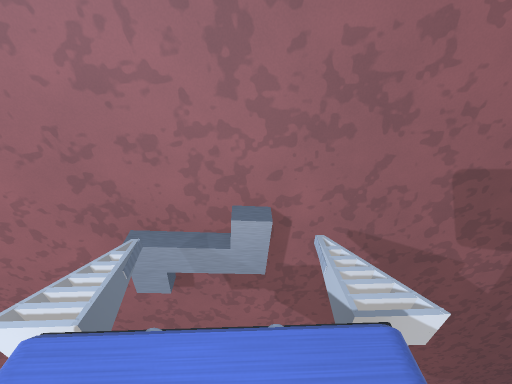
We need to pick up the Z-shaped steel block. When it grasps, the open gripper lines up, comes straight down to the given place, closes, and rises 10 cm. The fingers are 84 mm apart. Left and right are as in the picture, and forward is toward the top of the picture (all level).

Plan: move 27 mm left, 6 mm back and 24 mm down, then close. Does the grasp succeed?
No

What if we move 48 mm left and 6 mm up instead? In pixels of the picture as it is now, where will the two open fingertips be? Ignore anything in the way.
(31, 254) and (216, 250)

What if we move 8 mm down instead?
(147, 230) and (310, 227)
